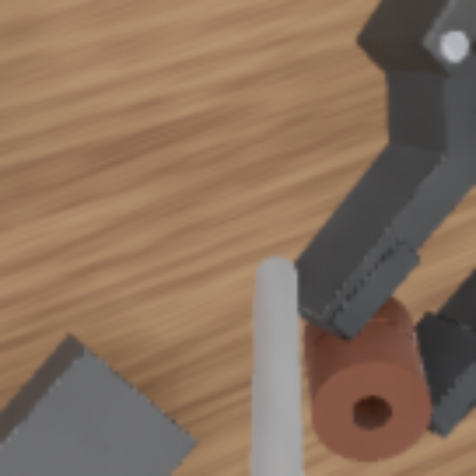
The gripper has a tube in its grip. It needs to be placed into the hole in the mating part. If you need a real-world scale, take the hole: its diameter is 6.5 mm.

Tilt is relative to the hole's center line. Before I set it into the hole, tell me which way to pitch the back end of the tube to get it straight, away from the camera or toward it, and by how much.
Away from the camera by 2°

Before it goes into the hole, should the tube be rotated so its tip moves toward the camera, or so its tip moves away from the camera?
It should be rotated so its tip moves toward the camera.

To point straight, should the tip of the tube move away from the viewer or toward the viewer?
toward

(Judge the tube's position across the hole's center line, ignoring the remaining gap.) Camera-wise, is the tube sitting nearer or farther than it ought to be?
nearer

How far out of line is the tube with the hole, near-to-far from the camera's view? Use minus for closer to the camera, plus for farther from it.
-30 mm

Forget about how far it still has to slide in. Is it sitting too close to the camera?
Yes

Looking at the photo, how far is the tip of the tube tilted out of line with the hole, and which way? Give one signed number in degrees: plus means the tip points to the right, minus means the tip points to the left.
2°

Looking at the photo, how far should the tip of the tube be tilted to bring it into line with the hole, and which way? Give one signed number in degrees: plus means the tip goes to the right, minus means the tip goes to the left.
-2°

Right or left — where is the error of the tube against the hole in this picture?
Left

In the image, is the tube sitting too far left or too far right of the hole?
Left
